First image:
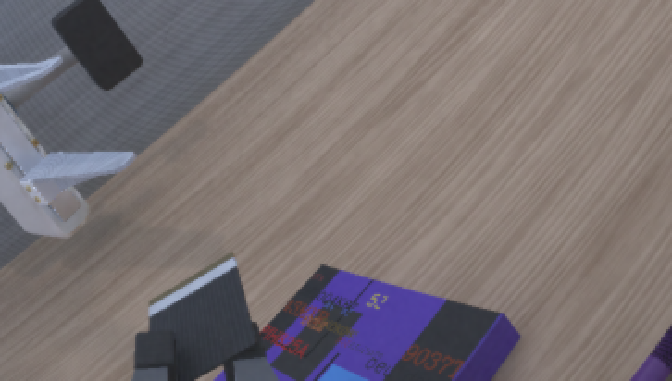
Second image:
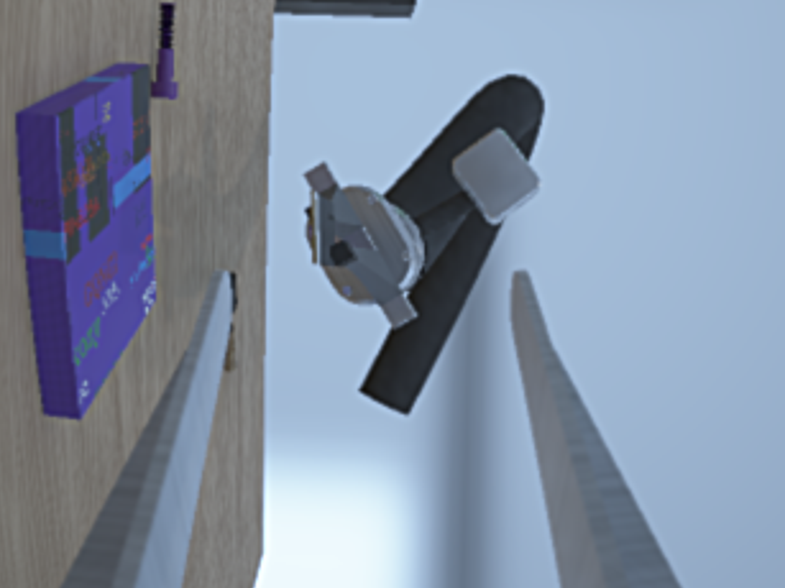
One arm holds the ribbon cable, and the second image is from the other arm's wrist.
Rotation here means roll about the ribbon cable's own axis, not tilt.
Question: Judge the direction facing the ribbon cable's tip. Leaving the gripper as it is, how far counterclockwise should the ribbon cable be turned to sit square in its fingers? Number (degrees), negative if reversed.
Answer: 28
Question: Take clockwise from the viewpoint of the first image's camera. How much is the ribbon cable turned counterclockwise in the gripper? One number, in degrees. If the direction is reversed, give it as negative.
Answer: 28
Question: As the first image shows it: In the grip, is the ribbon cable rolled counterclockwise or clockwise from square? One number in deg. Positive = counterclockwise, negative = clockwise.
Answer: 28
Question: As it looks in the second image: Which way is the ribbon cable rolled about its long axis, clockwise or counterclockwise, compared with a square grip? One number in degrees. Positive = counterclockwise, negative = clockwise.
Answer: -28
